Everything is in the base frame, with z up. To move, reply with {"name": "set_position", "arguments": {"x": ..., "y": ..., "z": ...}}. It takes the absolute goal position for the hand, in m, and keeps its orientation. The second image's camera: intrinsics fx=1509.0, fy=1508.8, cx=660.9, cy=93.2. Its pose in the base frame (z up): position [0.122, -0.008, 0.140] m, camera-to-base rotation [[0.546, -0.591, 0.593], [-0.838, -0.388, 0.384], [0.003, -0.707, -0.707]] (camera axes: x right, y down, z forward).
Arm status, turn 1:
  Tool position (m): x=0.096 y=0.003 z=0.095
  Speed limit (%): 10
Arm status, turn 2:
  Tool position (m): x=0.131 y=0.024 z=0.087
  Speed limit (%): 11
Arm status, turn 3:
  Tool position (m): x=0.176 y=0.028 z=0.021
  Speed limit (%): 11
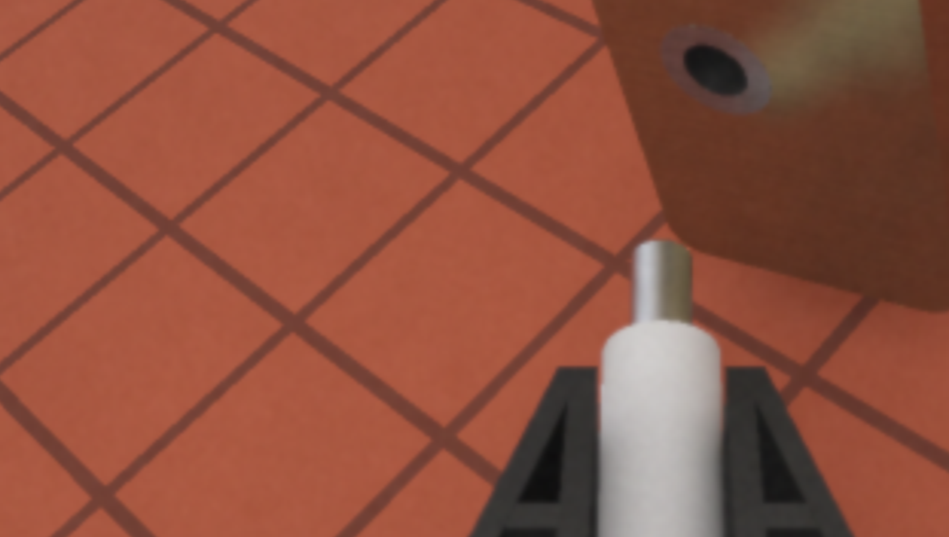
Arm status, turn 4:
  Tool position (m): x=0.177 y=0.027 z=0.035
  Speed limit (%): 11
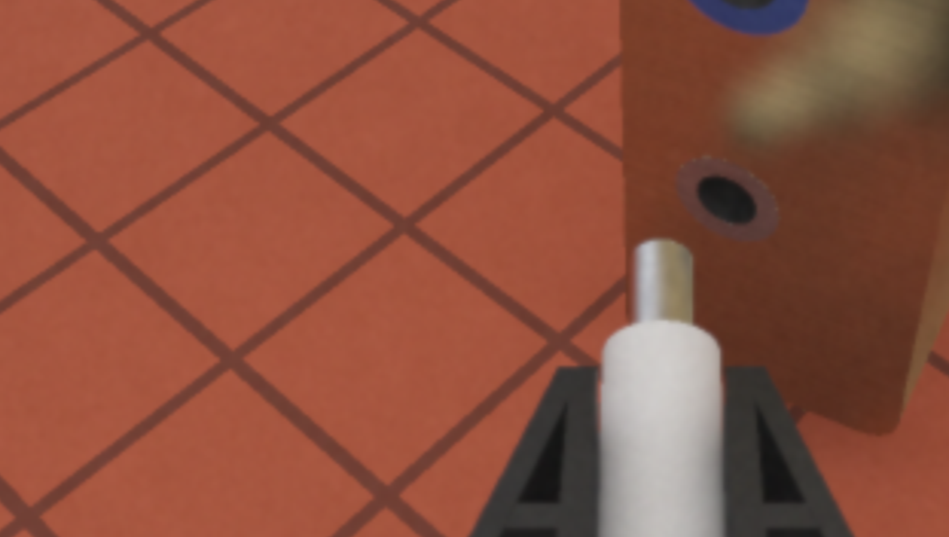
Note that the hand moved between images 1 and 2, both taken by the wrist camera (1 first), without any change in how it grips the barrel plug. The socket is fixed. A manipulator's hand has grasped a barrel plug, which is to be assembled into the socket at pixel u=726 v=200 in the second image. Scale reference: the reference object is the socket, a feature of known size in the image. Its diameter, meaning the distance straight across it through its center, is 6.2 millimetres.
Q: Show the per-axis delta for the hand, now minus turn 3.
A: x=0.001 y=-0.001 z=0.014

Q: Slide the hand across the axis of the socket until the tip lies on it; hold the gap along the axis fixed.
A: {"name": "set_position", "arguments": {"x": 0.177, "y": 0.024, "z": 0.035}}

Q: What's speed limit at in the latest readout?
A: 11%
